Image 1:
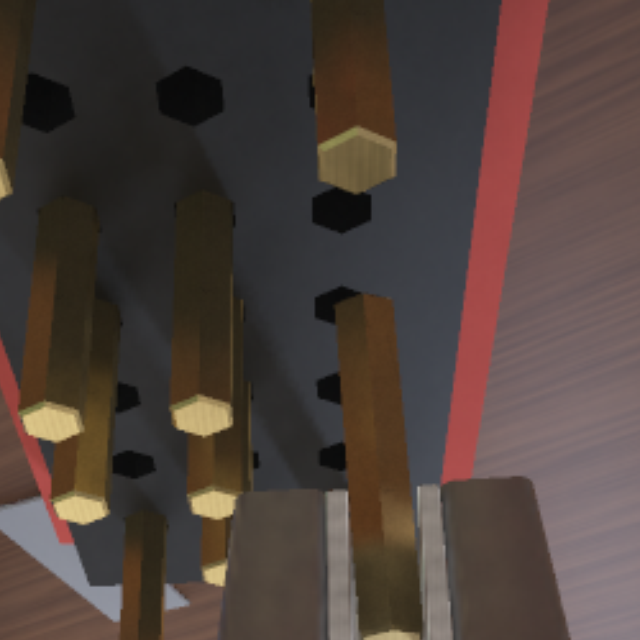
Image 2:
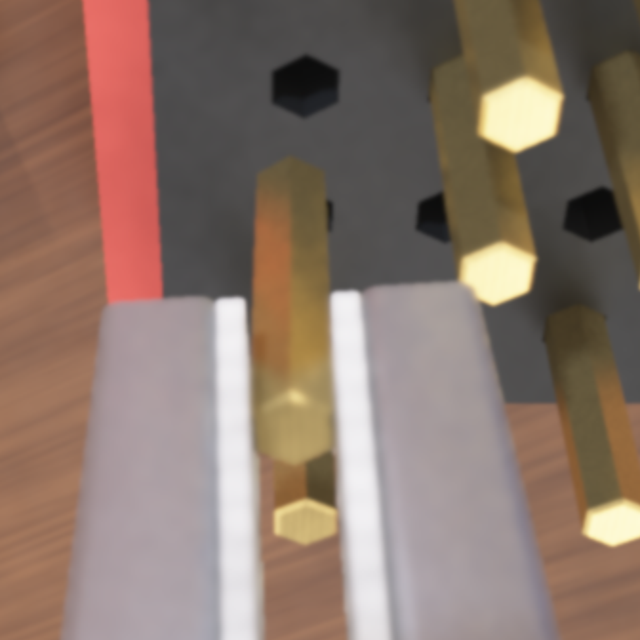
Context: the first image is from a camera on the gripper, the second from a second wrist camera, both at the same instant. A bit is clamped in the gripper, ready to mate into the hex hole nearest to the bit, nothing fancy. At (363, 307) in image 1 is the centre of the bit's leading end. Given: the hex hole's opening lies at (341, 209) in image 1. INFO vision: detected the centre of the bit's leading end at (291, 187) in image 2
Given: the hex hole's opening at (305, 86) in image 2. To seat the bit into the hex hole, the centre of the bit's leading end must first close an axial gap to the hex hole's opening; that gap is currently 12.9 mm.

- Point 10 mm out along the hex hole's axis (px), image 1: (346, 288)
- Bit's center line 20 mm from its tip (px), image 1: (381, 510)
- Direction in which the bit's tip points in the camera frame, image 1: [-0.05, -0.93, 0.36]
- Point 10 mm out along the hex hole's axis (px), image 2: (309, 159)
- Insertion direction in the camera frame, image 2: [0.03, -0.71, 0.71]
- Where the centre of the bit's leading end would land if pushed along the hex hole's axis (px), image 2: (287, 92)
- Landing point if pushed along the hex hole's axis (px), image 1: (356, 204)
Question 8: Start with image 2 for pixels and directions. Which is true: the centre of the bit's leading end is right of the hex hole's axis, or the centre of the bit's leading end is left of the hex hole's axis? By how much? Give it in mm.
1.5 mm left
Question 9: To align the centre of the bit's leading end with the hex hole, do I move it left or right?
Right
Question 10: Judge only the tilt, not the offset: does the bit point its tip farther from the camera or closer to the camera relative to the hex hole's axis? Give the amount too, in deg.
9° farther
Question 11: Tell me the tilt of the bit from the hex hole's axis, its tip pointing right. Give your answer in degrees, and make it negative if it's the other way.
1
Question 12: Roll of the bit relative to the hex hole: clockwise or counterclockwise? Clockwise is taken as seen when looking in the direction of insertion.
Counterclockwise
